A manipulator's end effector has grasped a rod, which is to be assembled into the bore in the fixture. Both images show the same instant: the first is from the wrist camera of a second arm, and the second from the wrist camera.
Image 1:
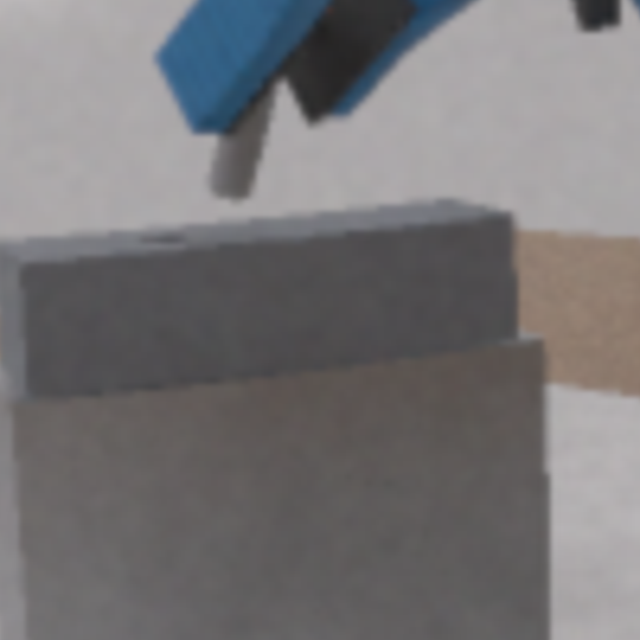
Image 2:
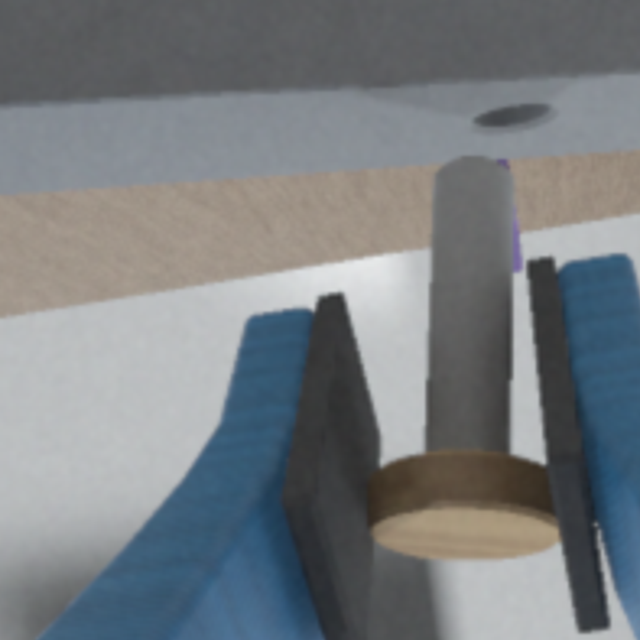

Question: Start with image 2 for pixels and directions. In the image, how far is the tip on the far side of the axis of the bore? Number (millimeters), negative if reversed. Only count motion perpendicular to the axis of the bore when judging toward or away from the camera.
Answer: -12
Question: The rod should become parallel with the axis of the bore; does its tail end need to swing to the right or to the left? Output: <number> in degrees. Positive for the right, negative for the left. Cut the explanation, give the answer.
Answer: +8
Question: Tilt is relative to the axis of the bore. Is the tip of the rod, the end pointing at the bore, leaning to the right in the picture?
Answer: Yes
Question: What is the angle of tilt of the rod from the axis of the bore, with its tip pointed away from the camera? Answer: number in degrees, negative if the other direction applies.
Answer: +17
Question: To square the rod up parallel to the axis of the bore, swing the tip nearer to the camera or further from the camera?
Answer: Nearer
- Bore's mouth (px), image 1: (164, 239)
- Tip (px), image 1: (227, 195)
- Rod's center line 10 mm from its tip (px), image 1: (243, 135)
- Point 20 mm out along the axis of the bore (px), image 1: (158, 115)
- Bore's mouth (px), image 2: (512, 119)
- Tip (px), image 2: (474, 171)
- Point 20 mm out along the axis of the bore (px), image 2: (544, 321)
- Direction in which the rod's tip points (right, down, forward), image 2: [0.03, -0.93, 0.36]
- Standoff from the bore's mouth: 7 mm
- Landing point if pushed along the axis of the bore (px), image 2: (461, 90)
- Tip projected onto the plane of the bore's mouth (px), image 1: (230, 242)
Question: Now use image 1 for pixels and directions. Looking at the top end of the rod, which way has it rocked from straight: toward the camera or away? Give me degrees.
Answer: Toward the camera, 9°
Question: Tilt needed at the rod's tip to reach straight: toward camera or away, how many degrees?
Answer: Toward, 9°
